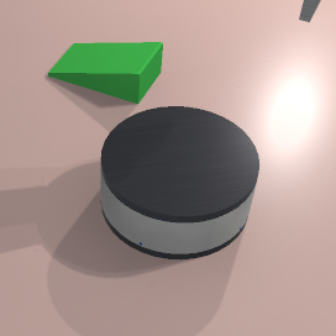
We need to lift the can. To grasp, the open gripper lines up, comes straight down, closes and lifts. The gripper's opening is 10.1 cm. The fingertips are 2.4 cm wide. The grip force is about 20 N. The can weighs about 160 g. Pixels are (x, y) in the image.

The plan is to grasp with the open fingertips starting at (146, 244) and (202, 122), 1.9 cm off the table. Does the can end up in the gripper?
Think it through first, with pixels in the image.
Way in: clear.
The fingers overlap it by 1.6 cm from their tips.
Width at the pads: 8.4 cm
Once gripped, the pads press on it head-on.
Weight: about 160 g
Center of mass: (176, 180), 0.0 cm horizontally from the middle of where it's gripped
The pads can hold that.
Answer: Yes.
